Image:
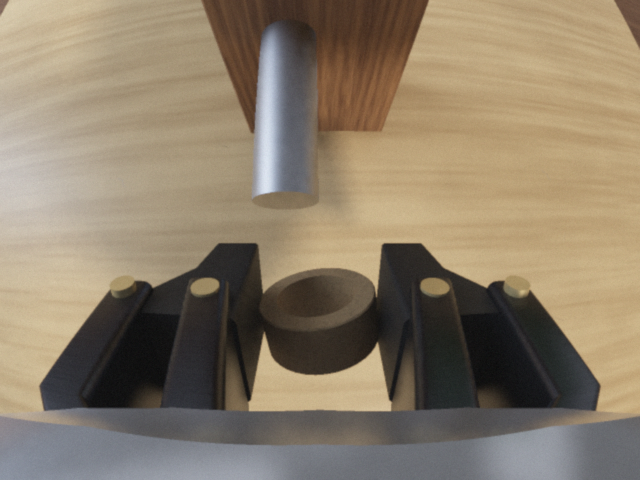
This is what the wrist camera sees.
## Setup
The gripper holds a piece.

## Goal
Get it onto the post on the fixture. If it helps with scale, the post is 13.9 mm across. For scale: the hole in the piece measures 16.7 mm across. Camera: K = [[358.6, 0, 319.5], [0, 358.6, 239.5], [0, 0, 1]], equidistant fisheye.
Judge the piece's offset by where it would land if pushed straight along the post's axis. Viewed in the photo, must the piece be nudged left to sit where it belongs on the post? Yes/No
Yes
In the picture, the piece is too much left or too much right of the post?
Too much right
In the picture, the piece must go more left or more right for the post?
More left
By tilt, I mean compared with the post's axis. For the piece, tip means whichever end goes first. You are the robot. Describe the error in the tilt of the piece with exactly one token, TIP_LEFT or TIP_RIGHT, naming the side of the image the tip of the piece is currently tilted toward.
TIP_LEFT
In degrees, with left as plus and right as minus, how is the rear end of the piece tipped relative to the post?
-9°
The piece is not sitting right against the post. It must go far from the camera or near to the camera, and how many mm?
Near to the camera, by 4 mm.
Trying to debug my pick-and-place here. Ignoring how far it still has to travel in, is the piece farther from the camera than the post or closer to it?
Farther
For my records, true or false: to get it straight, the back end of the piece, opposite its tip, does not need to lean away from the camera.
True
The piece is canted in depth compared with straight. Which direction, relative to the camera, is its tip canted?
Toward the camera
